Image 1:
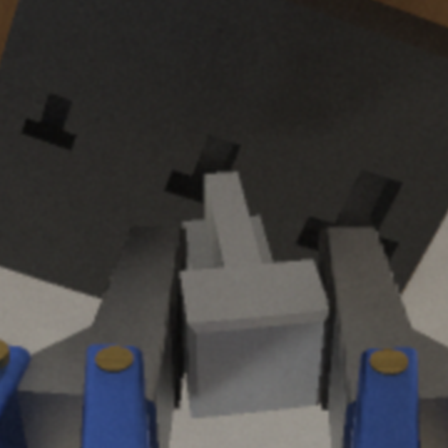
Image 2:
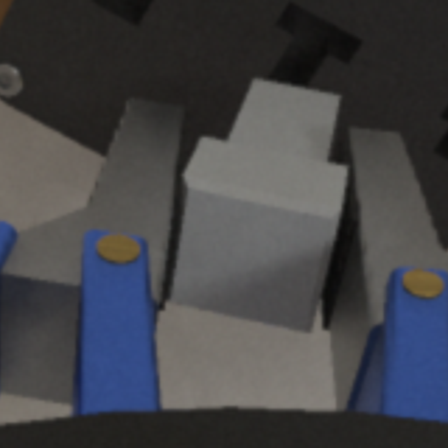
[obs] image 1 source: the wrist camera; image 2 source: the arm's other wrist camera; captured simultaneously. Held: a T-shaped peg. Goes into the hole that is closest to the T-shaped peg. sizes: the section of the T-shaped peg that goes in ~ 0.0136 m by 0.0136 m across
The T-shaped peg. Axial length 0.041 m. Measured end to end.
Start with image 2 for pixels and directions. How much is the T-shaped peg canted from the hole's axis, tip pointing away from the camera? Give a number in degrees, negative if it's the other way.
+5
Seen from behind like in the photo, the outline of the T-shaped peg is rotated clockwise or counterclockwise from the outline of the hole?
counterclockwise
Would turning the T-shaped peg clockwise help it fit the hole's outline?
Yes.
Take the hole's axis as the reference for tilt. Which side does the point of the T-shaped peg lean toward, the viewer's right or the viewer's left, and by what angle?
The viewer's right, 6°
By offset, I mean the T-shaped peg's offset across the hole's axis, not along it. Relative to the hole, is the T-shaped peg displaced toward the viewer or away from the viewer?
Away from the viewer
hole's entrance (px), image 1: [211, 171]
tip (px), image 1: [221, 204]
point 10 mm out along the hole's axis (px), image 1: [212, 197]
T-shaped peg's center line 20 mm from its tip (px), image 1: [237, 276]
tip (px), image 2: [289, 125]
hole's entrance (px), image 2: [304, 55]
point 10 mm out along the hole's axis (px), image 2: [304, 80]
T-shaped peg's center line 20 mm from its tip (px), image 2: [272, 183]
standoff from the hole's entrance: 18.9 mm
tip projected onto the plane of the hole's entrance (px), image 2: [292, 73]
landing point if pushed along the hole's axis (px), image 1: [219, 154]
